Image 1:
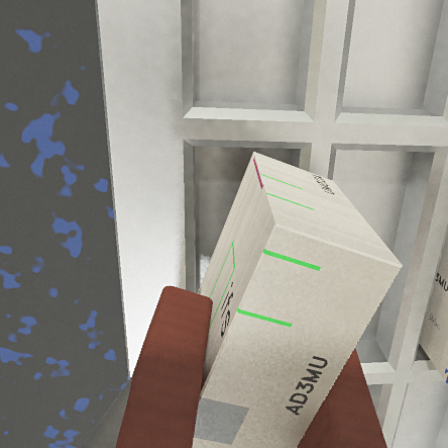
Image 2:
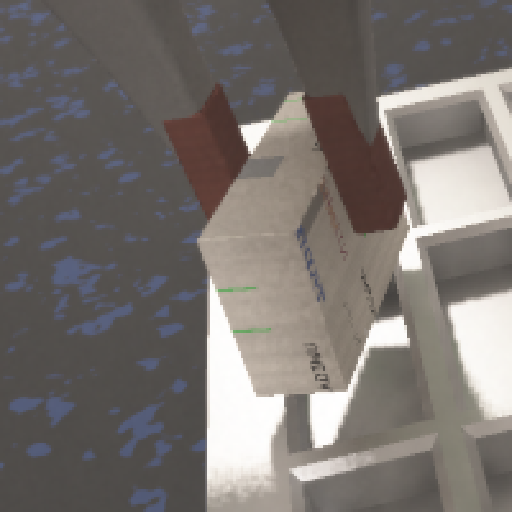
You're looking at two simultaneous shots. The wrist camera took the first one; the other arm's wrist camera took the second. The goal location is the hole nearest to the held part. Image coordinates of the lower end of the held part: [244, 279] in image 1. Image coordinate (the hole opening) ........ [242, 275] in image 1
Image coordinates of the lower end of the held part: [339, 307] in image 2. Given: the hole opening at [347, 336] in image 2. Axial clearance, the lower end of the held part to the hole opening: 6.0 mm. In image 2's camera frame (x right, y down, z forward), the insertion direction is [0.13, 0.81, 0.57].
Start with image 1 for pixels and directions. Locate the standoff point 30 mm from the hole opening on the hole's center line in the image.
[255, 364]

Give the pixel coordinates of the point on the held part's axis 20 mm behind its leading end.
[250, 336]

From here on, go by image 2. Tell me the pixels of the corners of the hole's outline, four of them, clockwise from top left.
[284, 272], [388, 248], [423, 414], [297, 445]

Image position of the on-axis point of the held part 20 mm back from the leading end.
[313, 226]

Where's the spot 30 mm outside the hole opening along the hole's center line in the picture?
[312, 215]

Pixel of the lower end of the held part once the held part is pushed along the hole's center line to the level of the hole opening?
[346, 330]

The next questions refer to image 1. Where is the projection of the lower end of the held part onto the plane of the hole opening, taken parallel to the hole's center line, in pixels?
[242, 266]

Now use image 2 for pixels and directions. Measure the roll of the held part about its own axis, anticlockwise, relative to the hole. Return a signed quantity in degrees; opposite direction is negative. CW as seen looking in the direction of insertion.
-19

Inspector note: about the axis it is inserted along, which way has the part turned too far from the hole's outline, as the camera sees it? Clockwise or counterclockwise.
clockwise

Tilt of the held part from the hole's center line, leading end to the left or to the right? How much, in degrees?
1° right

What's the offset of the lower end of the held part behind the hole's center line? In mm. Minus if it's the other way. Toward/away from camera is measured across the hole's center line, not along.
2.7

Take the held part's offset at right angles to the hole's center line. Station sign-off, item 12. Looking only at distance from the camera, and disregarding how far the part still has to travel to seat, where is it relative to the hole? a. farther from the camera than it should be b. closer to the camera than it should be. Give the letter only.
a

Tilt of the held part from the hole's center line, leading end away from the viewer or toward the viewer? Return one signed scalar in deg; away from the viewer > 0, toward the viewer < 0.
-1
